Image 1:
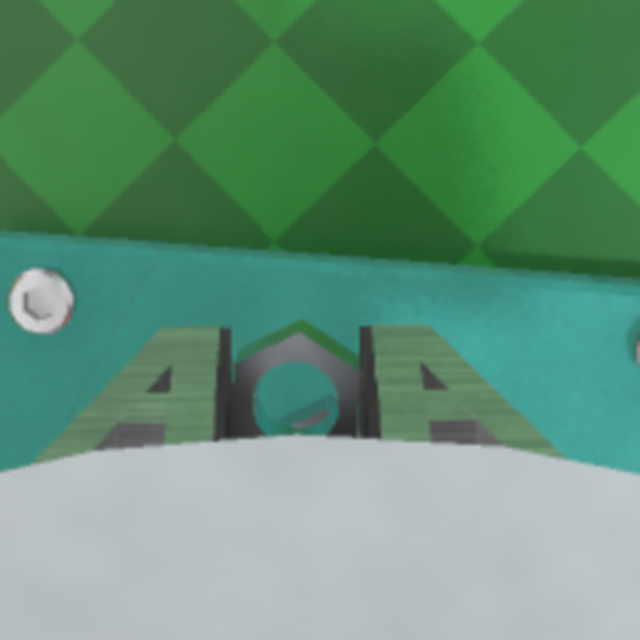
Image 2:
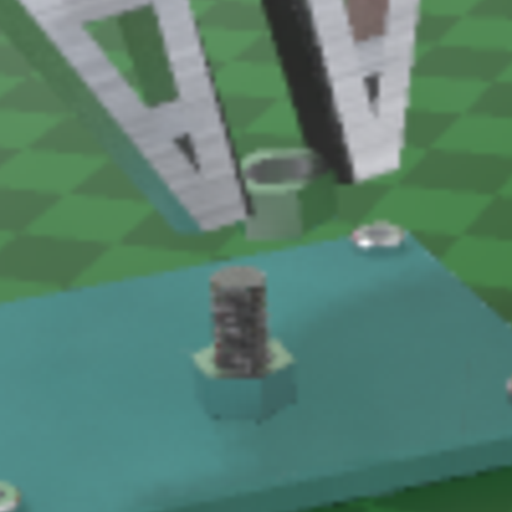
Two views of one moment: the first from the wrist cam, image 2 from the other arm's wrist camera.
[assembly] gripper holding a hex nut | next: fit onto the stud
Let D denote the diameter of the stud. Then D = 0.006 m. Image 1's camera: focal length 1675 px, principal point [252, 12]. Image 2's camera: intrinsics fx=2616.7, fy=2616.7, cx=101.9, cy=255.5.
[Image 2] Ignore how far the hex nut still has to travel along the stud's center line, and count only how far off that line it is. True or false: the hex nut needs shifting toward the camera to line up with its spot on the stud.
False
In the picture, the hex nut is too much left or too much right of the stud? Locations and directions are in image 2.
Too much right
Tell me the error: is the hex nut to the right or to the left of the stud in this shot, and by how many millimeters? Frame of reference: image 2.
To the right, 5 millimeters
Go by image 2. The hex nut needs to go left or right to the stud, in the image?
Left
